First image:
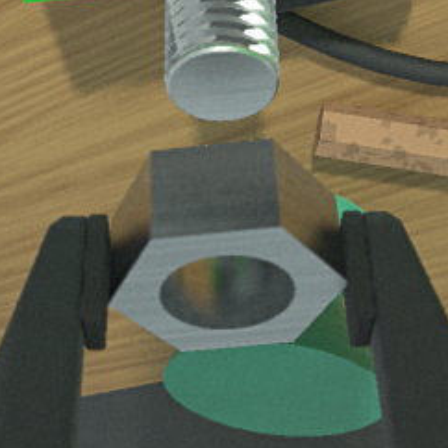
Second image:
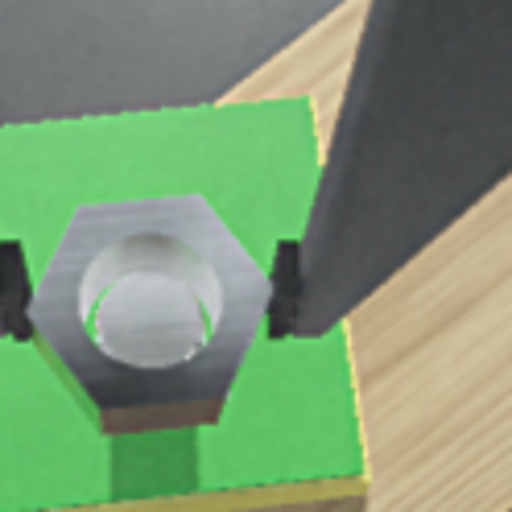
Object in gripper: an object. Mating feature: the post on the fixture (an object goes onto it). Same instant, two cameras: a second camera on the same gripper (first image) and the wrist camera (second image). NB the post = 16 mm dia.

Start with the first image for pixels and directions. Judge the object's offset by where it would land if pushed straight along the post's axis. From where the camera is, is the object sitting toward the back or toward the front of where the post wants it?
back

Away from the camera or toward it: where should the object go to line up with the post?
Toward it

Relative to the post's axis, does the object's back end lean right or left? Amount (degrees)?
Right, 1°

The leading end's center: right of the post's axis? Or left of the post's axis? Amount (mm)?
0 mm

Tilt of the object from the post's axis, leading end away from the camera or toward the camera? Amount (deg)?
Away, 4°

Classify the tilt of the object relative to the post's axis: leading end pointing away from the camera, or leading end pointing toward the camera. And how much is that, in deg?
Away, 4°
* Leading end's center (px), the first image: [222, 206]
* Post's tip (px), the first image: [222, 87]
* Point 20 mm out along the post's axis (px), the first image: [226, 210]
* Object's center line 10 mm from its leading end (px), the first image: [226, 269]
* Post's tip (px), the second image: [150, 321]
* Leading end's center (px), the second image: [148, 335]
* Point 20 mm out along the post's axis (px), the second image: [150, 280]
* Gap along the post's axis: 15 mm
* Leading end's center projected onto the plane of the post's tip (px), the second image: [148, 361]
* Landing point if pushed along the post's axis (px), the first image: [219, 114]
